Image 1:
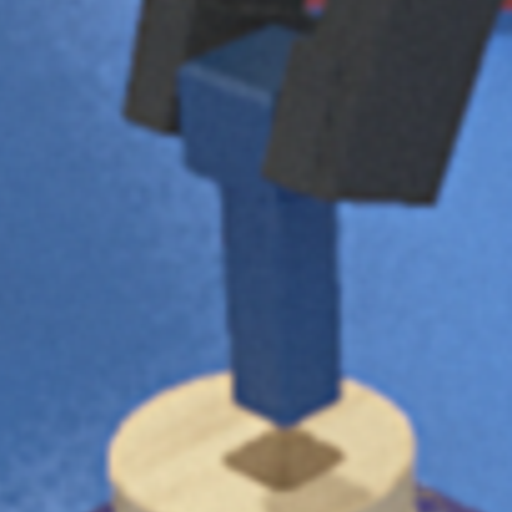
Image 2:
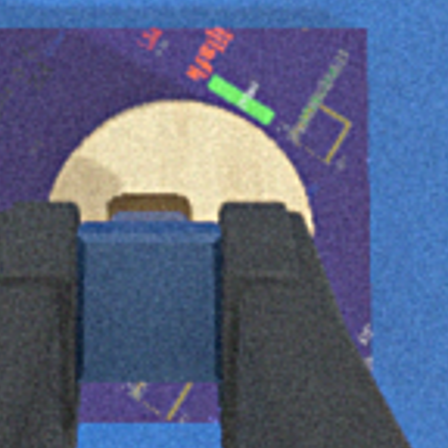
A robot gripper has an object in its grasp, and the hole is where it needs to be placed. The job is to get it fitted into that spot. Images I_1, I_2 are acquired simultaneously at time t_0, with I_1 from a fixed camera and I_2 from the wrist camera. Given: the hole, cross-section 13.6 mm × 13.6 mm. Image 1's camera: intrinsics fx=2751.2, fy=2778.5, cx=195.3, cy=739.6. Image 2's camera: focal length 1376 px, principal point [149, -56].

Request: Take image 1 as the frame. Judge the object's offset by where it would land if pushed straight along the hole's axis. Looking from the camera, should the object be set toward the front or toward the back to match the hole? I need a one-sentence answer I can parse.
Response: It should be set toward the front.
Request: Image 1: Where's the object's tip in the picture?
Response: [287, 399]
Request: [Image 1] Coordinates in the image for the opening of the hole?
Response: [284, 457]
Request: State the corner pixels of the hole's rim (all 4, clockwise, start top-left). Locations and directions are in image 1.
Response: [213, 460], [284, 420], [354, 455], [283, 496]
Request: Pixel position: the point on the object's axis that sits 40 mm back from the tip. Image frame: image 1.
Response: [275, 120]
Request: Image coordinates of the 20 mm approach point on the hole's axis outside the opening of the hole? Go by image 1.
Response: [277, 327]
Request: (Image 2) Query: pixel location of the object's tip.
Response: [149, 252]
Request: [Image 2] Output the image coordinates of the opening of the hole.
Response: [149, 237]
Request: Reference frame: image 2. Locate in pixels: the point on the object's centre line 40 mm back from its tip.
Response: [149, 297]
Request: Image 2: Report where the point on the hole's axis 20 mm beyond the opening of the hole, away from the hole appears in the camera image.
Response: [149, 254]
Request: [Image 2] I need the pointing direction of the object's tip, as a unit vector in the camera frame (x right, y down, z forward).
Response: [0.00, 0.09, 1.00]
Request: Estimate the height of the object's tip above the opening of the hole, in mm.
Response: 8.6 mm
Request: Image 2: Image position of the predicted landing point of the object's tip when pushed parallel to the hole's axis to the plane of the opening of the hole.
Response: [149, 245]
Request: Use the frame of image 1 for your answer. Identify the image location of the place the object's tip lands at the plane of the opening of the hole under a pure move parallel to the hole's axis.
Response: [290, 454]
